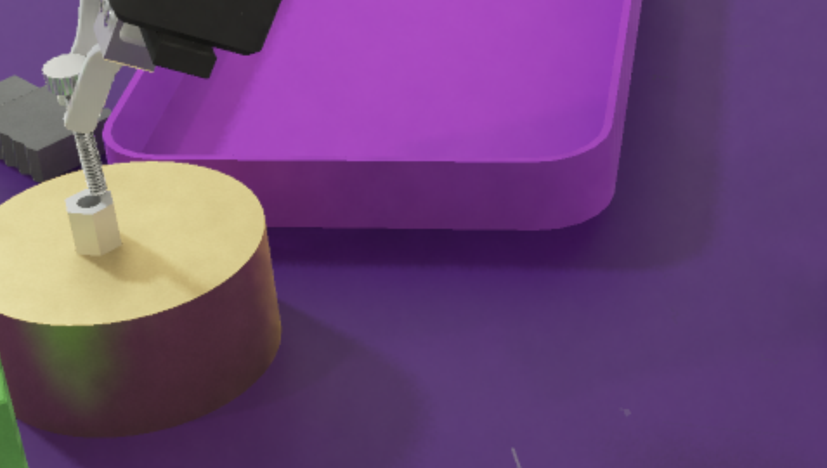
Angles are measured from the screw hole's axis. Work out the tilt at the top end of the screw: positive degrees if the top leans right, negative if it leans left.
-2°
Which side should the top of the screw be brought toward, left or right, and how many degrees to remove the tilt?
Right, 2°
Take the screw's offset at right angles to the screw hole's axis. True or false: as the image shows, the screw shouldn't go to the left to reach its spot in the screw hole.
False
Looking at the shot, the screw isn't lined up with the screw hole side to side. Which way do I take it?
Left
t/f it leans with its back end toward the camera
true
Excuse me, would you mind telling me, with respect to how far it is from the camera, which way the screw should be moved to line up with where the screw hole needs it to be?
Nearer the camera
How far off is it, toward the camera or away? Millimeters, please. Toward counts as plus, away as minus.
-3.2 mm
